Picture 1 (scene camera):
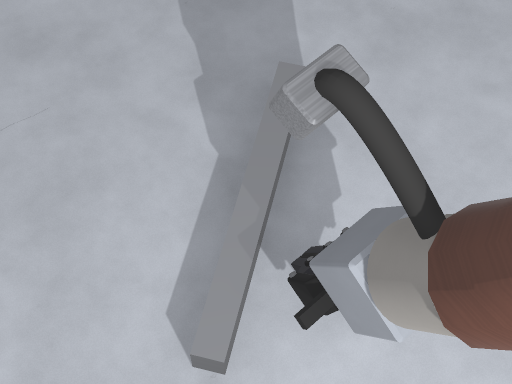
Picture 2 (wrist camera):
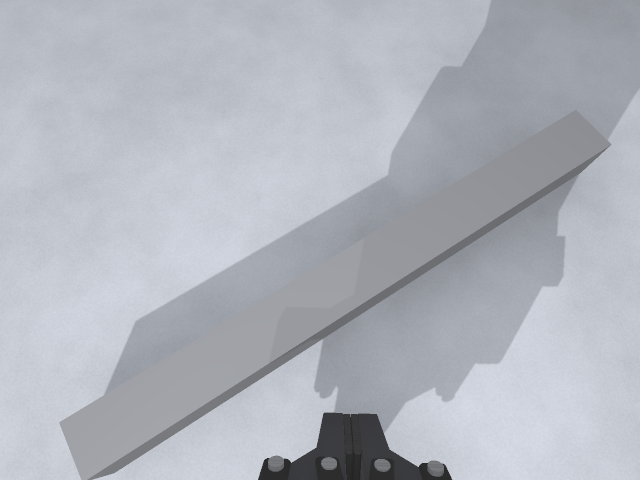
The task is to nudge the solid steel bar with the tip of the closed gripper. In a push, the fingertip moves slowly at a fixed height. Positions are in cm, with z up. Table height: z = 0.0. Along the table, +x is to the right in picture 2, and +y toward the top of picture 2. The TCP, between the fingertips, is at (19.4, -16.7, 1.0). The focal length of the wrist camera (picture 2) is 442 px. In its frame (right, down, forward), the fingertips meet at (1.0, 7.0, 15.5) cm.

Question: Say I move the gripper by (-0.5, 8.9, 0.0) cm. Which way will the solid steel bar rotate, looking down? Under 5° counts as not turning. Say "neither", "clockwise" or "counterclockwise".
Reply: clockwise
